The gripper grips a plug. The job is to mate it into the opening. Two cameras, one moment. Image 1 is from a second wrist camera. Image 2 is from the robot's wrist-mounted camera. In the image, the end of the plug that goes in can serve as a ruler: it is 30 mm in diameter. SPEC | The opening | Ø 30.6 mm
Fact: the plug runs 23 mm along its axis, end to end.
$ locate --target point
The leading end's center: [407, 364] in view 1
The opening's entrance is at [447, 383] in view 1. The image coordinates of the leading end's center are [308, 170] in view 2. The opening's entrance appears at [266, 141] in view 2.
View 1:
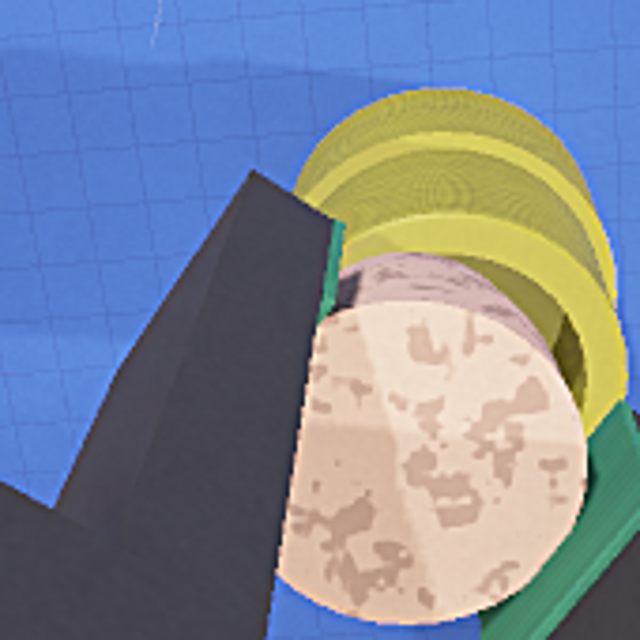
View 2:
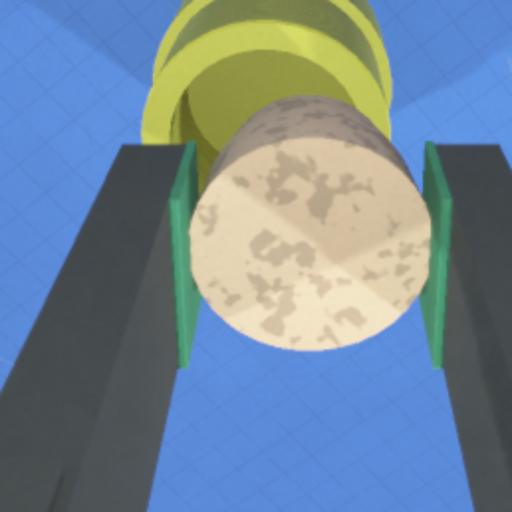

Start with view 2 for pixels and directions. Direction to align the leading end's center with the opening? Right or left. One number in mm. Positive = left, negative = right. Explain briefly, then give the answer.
Leading end at [308, 170], opening at [266, 141]
Gap along the axis ≈ 6.4 mm
Pushed straight in, it lands at [308, 153]
Its miss has a component of 42.6 px right
Scale that way ≈ 6.3 px/mm
Offset = 42.6 / 6.3 = 6.8 mm
Answer: 6.8

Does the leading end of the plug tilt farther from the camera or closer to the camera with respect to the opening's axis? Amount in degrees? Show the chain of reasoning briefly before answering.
Leading end at [308, 170]
20 mm back along its center line: [310, 238]
If it were straight, that would be at [307, 233]
The difference has a component of 4.6 px farther from the camera
At about 6.72 px/mm, that's 4.6 / 6.72 = 0.7 mm
Its tail end leans asin(0.7 / 20) = 2° that way, so its leading end points closer to the camera
Answer: Closer, 2°
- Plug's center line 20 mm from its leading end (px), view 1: [407, 453]
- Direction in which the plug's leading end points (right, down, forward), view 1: [0.00, -0.30, 0.95]
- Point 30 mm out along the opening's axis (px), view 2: [255, 232]
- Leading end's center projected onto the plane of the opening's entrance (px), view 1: [408, 338]

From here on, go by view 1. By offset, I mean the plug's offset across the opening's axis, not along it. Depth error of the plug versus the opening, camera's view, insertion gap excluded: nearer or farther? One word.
nearer

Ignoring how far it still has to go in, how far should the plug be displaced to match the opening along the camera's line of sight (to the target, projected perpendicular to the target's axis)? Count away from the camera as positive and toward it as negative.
+5.5 mm
